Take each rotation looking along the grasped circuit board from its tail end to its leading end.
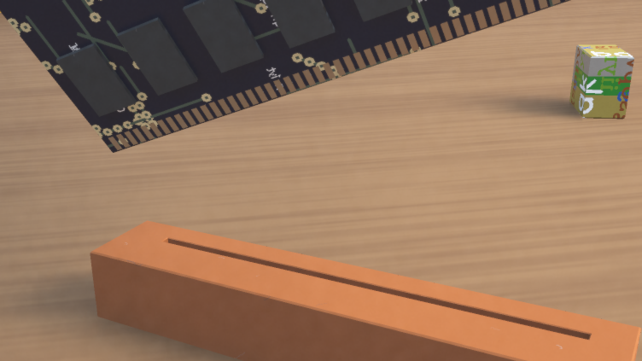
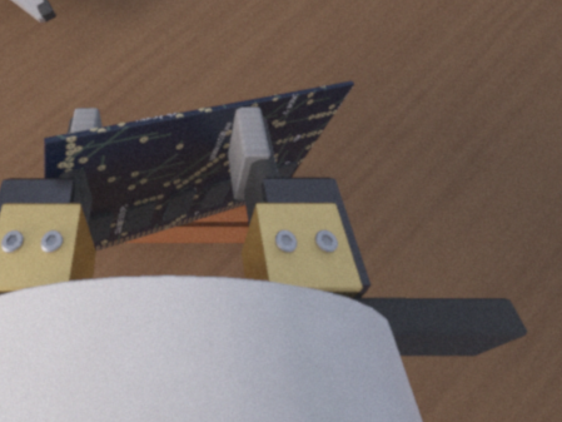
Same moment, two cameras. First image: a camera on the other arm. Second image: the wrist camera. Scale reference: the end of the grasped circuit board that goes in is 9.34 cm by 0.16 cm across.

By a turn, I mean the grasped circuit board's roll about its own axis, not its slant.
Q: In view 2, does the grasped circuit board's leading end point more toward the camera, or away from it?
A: away
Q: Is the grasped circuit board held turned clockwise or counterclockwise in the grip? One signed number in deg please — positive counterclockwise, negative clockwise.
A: 22
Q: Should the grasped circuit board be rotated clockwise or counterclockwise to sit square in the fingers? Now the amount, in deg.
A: 22 degrees clockwise
